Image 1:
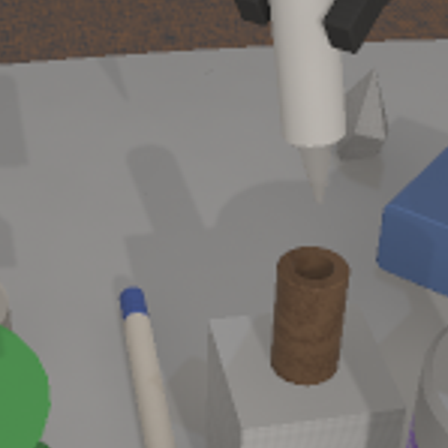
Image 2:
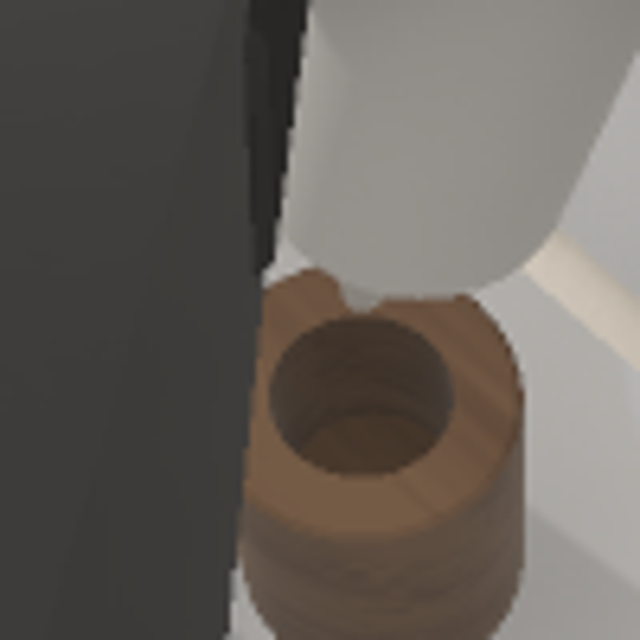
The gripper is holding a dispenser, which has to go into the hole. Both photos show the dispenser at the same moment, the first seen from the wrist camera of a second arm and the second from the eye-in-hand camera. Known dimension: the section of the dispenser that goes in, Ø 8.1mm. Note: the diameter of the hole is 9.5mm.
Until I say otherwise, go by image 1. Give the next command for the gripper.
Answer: Tilt the dispenser's tail end 9 deg right and 4 deg toward the camera, pivoting on its leading end. Move the dispenser 1 mm toward the camera. Then slide it straight in.

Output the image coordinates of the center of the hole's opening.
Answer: (313, 266)

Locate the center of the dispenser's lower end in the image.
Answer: (319, 201)

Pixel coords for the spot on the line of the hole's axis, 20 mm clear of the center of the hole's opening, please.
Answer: (321, 192)

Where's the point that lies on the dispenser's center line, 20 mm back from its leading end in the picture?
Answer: (312, 118)

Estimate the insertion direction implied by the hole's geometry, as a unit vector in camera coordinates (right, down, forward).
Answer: [-0.07, 0.76, 0.64]

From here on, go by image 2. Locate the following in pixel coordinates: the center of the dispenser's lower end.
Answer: (361, 296)

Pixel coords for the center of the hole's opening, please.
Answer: (361, 395)

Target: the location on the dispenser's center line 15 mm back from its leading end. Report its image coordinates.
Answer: (406, 172)

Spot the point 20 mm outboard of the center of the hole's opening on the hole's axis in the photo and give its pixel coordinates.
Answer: (342, 250)

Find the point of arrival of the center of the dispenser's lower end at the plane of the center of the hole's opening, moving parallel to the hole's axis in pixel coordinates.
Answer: (375, 414)

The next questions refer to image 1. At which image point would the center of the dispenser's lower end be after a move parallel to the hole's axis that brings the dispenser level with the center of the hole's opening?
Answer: (313, 263)

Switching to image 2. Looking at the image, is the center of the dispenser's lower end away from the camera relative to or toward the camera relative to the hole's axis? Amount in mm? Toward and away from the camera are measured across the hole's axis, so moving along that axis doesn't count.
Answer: 1 mm toward
